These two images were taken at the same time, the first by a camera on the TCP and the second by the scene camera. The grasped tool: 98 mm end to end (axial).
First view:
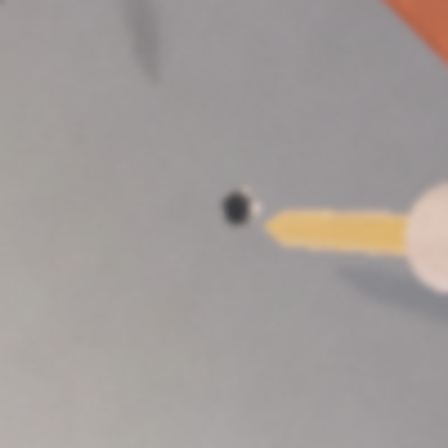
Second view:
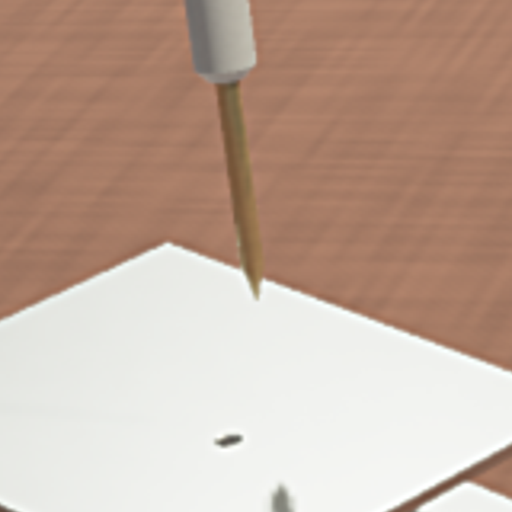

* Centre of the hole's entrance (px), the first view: (239, 208)
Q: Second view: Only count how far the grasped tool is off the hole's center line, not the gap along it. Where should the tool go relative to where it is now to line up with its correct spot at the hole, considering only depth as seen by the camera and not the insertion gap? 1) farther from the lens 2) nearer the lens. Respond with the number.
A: 2
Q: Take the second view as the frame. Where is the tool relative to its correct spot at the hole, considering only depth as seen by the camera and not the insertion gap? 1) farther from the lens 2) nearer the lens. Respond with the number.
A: 1
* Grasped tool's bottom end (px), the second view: (257, 300)
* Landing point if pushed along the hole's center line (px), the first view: (187, 249)
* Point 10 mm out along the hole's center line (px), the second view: (219, 386)
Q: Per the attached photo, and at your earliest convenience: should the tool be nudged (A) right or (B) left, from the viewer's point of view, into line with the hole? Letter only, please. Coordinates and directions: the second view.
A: B
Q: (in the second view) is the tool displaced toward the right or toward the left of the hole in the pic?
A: toward the right
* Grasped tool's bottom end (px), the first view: (266, 226)
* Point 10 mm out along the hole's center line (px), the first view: (274, 196)
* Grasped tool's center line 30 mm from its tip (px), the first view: (403, 234)
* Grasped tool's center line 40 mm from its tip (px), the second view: (224, 58)
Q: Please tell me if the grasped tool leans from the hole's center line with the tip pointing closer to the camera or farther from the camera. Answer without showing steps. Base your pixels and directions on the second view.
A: Closer
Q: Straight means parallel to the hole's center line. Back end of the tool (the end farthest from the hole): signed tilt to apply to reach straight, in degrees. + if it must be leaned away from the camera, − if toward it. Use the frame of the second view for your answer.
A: -9°
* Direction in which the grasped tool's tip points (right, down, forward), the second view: [0.11, 0.93, 0.36]
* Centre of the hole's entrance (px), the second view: (228, 440)
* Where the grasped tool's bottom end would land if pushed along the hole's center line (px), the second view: (276, 422)
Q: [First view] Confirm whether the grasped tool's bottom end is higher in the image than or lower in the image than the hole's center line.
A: Lower
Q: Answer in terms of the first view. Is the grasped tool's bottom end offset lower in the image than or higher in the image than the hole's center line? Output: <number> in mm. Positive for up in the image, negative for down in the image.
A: -3.0
